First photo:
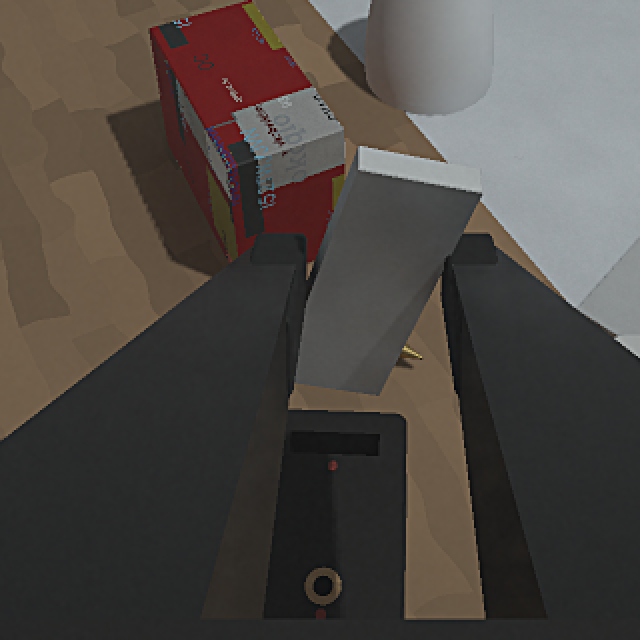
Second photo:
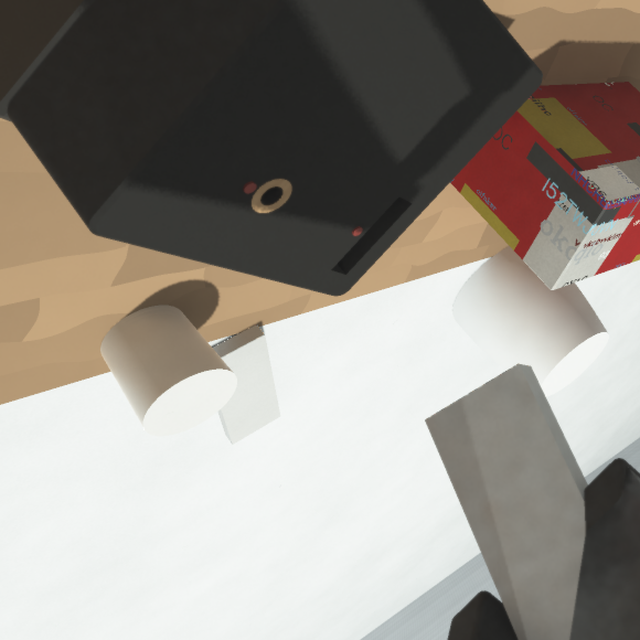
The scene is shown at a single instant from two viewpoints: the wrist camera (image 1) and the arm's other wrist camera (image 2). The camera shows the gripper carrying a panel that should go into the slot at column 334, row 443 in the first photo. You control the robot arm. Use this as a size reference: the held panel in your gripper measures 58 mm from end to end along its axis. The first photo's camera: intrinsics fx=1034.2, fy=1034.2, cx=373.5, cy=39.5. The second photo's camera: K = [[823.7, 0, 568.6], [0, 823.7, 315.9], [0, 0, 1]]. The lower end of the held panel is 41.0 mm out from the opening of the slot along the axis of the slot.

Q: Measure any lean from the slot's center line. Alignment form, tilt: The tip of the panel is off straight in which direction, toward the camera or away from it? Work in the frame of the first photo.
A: The tip is off straight by 4° away from the camera.
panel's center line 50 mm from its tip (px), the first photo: [405, 203]
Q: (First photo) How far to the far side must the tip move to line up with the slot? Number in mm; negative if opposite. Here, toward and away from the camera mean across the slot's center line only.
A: 12
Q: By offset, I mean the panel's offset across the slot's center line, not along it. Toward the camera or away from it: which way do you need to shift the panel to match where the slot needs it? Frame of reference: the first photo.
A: Away
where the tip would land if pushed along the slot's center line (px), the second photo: [335, 225]
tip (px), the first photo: [328, 376]
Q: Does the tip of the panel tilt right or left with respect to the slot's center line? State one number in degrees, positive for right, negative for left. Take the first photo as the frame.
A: -15
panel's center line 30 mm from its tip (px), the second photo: [555, 564]
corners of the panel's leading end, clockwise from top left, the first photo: [278, 357], [378, 372], [378, 396], [276, 380]
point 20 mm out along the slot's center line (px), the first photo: [332, 388]
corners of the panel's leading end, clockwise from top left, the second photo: [424, 419], [518, 362], [530, 365], [438, 419]
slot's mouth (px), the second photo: [371, 236]
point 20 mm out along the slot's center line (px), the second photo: [434, 309]
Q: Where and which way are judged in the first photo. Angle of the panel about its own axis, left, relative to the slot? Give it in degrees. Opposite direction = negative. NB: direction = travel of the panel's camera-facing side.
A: -2
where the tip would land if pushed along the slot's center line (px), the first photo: [333, 494]
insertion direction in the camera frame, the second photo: [-0.65, -0.70, 0.30]
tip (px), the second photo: [477, 392]
